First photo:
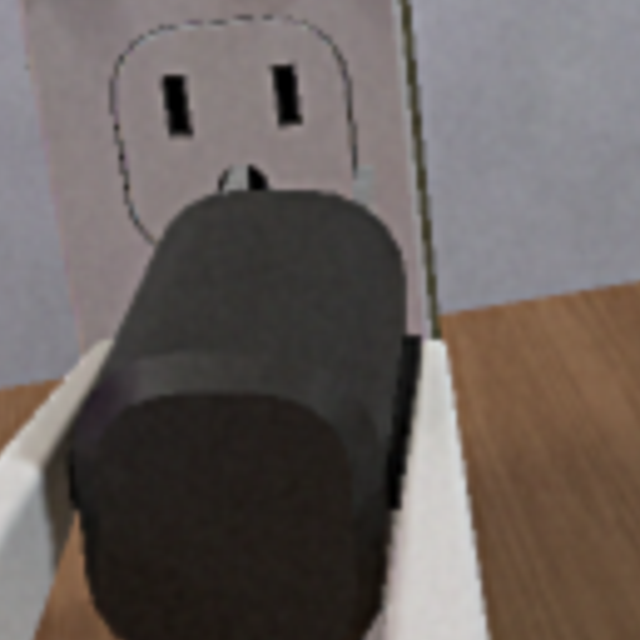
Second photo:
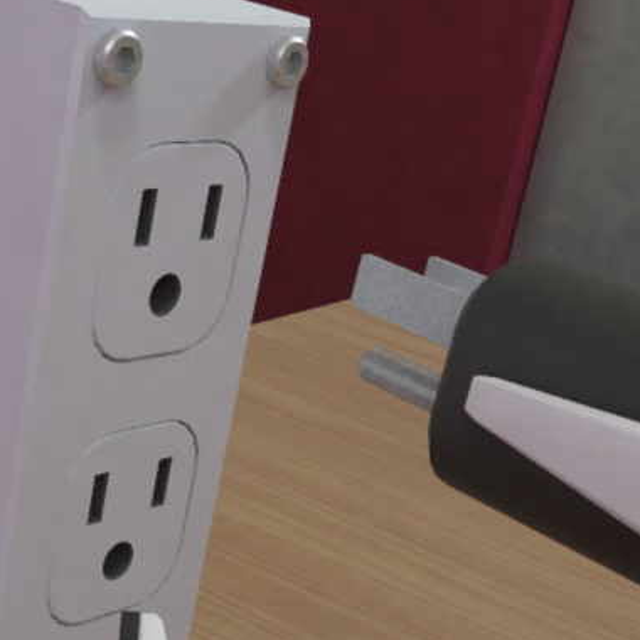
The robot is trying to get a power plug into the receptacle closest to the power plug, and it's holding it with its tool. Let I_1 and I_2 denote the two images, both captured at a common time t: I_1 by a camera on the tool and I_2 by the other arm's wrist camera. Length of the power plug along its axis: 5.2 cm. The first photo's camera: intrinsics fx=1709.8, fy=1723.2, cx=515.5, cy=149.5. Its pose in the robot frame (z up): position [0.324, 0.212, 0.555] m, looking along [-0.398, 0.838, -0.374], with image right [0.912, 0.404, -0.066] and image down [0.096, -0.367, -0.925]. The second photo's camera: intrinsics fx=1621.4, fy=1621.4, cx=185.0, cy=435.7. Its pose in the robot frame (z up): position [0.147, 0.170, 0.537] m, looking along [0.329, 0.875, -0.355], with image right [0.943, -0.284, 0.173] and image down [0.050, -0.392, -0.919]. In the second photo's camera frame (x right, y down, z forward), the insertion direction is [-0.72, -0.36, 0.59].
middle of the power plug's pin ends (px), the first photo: (307, 238)
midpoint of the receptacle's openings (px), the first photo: (237, 142)
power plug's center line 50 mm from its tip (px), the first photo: (232, 518)
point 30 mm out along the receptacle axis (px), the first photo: (226, 250)
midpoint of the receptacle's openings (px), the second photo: (172, 252)
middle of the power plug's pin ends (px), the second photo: (381, 318)
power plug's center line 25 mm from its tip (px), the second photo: (539, 389)
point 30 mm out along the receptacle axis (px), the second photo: (351, 326)
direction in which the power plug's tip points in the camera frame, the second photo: [-0.64, -0.37, 0.67]
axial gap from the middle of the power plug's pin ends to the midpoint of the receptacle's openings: 29 mm
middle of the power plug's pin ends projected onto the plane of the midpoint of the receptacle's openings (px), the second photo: (213, 250)
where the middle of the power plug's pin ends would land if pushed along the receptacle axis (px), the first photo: (307, 137)

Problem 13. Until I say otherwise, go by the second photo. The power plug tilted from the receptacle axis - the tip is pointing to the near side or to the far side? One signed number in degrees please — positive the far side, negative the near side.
6

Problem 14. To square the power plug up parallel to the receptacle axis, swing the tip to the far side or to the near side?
near side

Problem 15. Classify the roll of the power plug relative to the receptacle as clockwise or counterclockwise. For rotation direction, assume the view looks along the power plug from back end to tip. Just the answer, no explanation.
clockwise

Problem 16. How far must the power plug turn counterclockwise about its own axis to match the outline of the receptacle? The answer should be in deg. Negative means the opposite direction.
4

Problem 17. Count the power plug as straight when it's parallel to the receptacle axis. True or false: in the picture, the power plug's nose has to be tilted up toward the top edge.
False

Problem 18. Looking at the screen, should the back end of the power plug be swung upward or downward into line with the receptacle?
upward

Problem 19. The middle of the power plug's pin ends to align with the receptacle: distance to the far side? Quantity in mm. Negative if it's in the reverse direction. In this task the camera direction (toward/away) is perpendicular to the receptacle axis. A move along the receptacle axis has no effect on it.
-8

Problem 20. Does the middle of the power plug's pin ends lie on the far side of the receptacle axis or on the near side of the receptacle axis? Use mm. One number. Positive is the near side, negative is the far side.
-8
